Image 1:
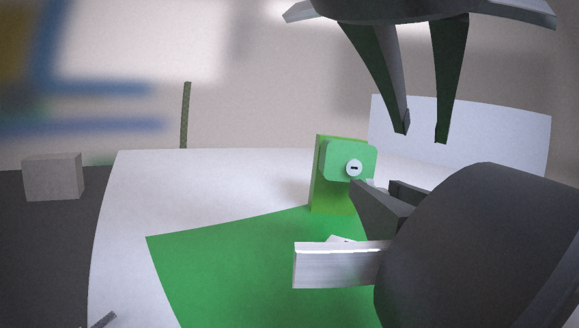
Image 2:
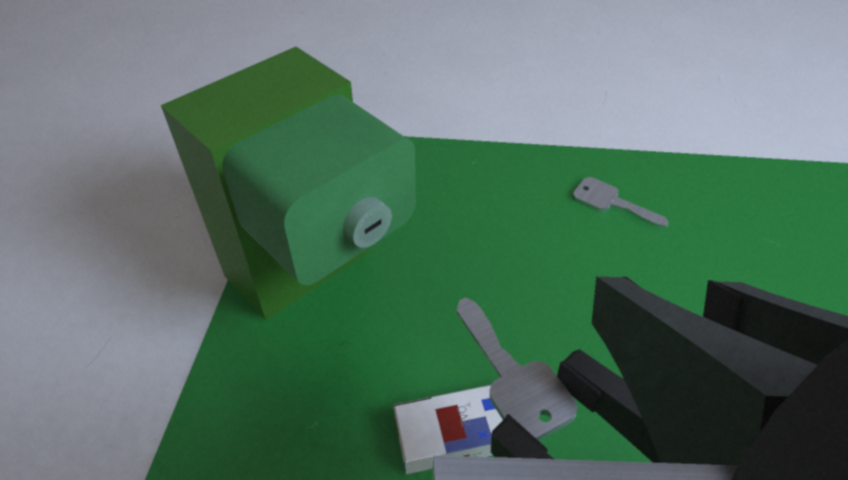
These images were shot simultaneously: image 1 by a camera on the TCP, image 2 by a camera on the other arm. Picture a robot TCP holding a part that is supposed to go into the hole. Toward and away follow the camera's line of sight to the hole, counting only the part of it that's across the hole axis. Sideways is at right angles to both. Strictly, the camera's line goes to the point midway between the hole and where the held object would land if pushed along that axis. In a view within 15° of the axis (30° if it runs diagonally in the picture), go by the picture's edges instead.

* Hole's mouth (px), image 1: [354, 167]
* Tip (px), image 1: [369, 179]
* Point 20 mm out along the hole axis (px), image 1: [359, 171]
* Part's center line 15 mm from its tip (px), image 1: [370, 183]
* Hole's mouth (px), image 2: [373, 226]
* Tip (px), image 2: [462, 301]
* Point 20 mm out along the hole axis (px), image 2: [407, 254]
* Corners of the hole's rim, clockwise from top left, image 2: [364, 229], [381, 218], [381, 223], [364, 234]
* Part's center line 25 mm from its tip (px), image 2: [501, 356]
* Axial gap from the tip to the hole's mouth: 48.3 mm
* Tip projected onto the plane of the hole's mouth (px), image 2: [373, 228]
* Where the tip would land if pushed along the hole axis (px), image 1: [354, 168]

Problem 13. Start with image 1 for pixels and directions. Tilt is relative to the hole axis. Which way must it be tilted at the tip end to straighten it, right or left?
left

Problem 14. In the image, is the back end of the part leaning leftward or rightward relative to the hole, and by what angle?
Leftward, 15.8°

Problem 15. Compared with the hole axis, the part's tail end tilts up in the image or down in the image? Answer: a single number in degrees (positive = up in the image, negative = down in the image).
1.4
